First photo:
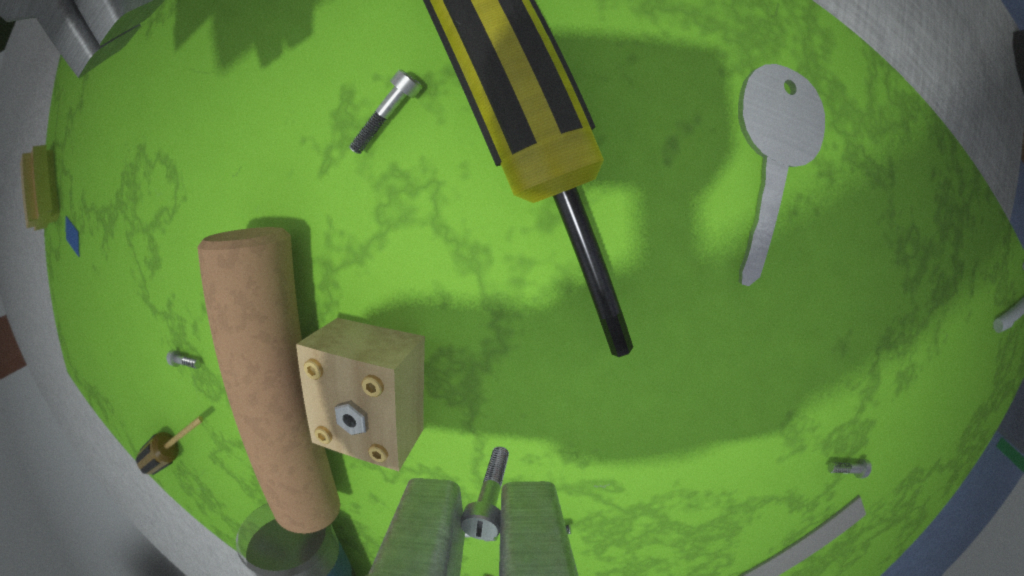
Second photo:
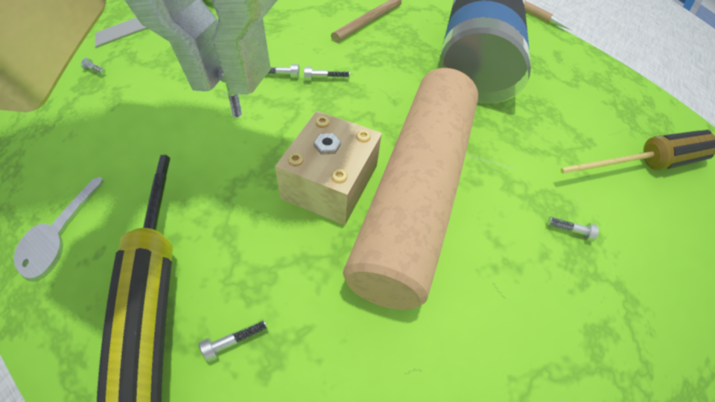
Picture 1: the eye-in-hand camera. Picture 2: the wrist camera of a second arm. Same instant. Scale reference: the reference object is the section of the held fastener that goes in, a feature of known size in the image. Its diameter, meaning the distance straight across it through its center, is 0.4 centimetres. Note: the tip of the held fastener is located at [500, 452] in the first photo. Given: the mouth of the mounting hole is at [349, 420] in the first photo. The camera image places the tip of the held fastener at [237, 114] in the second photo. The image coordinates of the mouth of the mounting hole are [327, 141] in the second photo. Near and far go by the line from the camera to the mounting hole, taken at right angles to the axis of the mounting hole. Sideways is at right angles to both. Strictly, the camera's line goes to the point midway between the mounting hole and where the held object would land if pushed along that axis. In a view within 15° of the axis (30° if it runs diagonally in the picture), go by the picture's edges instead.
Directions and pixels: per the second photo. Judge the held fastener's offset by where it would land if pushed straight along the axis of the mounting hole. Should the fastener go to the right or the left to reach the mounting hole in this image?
The right
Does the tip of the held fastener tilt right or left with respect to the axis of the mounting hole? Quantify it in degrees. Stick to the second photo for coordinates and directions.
0 degrees
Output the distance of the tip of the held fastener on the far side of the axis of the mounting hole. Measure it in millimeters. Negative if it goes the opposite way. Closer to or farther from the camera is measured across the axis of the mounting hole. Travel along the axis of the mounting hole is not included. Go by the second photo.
20.9
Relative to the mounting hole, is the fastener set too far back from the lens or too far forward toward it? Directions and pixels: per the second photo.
Too far back from the lens, 20.9 mm.
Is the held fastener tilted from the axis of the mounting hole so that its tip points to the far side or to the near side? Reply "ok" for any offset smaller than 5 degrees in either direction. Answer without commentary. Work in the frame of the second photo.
ok
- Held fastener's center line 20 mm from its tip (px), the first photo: [482, 516]
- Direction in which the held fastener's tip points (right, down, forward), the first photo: [0.15, -0.27, 0.95]
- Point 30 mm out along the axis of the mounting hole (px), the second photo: [327, 77]
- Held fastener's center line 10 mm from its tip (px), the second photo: [233, 95]
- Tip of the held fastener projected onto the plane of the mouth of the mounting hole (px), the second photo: [237, 114]
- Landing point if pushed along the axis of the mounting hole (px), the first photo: [500, 451]
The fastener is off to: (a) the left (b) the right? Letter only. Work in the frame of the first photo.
b
